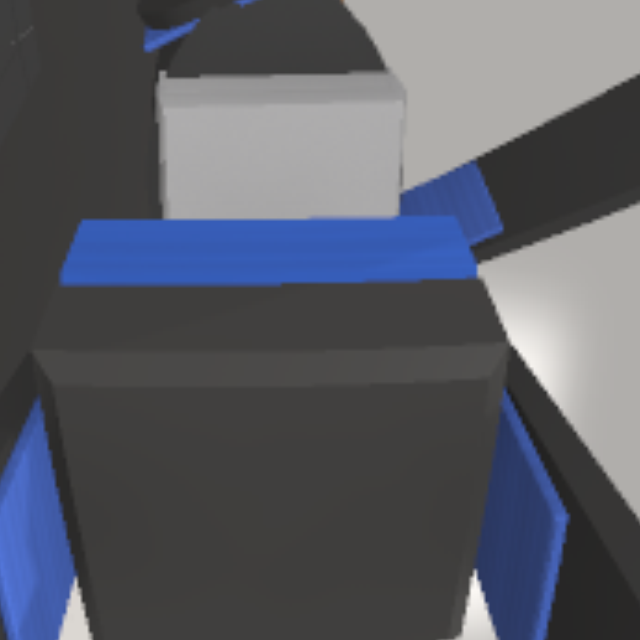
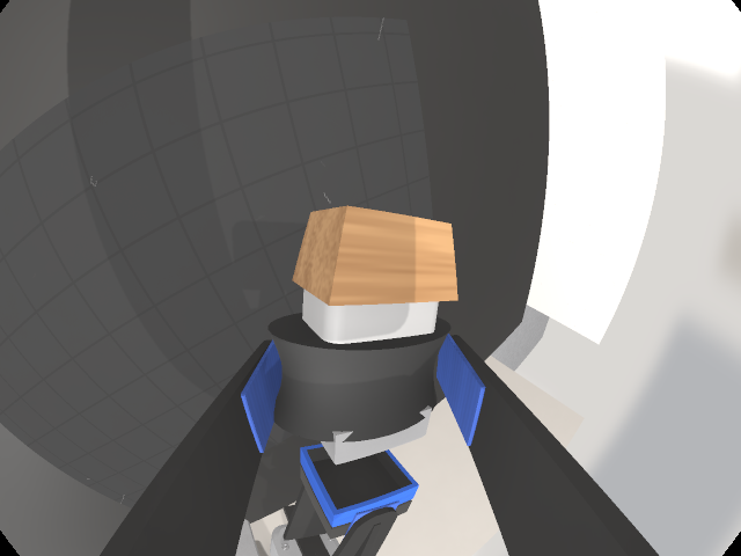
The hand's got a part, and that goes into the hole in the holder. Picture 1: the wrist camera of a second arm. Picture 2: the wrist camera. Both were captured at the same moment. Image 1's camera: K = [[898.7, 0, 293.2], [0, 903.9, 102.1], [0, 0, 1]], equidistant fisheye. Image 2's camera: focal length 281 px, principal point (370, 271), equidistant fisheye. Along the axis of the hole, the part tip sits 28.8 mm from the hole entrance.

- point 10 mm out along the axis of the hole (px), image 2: (360, 453)
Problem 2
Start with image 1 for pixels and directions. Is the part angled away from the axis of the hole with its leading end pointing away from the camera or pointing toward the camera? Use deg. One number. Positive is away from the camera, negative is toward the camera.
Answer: 1
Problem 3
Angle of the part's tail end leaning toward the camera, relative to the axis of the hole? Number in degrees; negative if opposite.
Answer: 1
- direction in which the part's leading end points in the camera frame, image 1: [0.12, 0.34, -0.93]
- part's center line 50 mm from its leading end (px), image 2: (372, 278)
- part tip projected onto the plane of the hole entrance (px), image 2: (349, 474)
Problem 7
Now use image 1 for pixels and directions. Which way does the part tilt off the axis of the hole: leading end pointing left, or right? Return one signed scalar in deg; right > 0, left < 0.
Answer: 5
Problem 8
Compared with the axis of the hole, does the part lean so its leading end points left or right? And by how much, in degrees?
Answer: right, 5°
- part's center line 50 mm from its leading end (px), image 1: (254, 89)
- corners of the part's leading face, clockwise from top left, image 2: (301, 408), (374, 395), (421, 437), (335, 464)
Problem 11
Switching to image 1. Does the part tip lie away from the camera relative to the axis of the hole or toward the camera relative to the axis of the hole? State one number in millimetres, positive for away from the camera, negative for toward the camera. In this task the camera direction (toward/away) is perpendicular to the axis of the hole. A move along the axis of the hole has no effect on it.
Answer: -5
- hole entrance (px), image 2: (357, 468)
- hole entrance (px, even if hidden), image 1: (270, 373)
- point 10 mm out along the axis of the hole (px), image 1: (269, 322)
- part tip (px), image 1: (283, 213)
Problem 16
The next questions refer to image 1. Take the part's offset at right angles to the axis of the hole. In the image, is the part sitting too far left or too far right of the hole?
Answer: Right
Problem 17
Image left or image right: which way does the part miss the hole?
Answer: Image right
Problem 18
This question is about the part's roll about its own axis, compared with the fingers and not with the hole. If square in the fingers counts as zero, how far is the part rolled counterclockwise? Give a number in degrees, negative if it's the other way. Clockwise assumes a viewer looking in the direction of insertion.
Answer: 27
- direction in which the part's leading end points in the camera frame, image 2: [-0.09, 0.99, 0.11]
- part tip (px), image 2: (358, 424)
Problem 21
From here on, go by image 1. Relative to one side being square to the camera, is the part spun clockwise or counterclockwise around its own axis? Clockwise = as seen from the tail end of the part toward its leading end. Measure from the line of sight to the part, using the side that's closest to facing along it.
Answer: counterclockwise
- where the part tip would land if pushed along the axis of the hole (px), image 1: (290, 336)
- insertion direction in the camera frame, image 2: [-0.15, 0.97, 0.17]
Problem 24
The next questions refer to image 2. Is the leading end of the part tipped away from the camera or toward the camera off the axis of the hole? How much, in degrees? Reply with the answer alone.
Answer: toward, 4°
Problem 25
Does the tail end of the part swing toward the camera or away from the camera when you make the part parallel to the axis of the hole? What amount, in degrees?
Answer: toward, 4°
